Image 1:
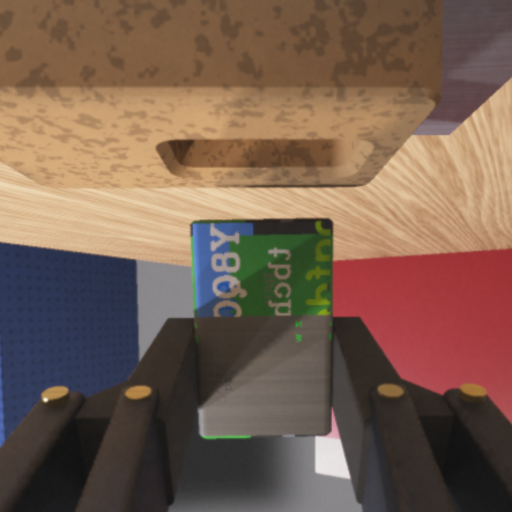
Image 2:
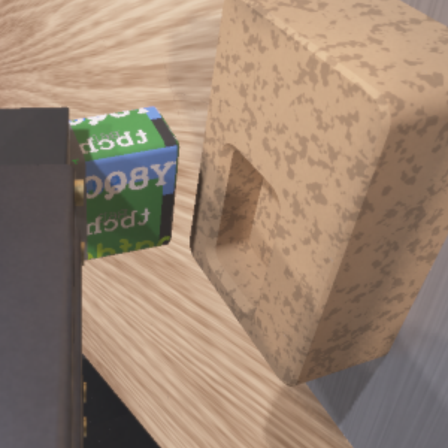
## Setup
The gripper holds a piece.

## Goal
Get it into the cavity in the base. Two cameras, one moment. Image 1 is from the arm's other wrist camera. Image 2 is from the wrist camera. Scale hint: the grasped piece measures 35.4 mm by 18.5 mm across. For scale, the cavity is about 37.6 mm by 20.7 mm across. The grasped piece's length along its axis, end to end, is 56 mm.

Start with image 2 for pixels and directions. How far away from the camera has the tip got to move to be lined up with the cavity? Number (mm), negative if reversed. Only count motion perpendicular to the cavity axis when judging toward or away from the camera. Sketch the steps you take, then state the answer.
Image 2: tip at (164, 176), cavity at (238, 232)
Image 1: tip at (261, 221), cavity at (264, 161)
Let g be the gap along the axis, d the offset away from image 2's camera, and s the offset downward in image 2
s ≈ -18.4 mm
In image 2 it looks 13.7 mm out along the axis: 0.89 g + 0.45 d + 0.03 s = 13.7
In image 1 it looks -0.9 mm across the axis (right is positive): 0.71 d + 0.7 s = -0.9
Solving: g = 7.5 mm, d = 16.9 mm
Final answer: -16.9
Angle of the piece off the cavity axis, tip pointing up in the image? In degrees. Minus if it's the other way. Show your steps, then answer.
Tip at (164, 176)
20 mm back along its center line: (91, 190)
If it were straight, that would be at (93, 194)
The difference has a component of 5.7 px up in the image
At about 3.82 px/mm, that's 5.7 / 3.82 = 1.5 mm
Its tail end leans asin(1.5 / 20) = 4° that way, so its tip points down in the image
Final answer: -4
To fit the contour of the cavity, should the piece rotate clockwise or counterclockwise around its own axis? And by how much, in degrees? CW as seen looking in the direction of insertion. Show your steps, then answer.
Across its tip, its midline runs from (160, 222) to (168, 124)
Matched to the cavity, that would run from (160, 222) to (168, 125)
So it's rolled about 1° counterclockwise
Final answer: Clockwise, 1°
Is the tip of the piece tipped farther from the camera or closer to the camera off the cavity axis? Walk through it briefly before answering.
Tip at (164, 176)
20 mm back along its center line: (91, 190)
If it were straight, that would be at (93, 194)
The difference has a component of 1.9 px farther from the camera
At about 1.1 px/mm, that's 1.9 / 1.1 = 1.7 mm
Its tail end leans asin(1.7 / 20) = 5° that way, so its tip points closer to the camera
Final answer: Closer
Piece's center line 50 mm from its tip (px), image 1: (265, 405)
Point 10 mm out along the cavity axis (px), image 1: (264, 211)
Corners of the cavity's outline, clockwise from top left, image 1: (162, 143), (367, 143), (345, 176), (180, 176)
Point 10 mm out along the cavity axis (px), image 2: (200, 242)
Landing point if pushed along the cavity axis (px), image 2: (188, 170)
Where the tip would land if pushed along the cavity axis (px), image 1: (261, 192)
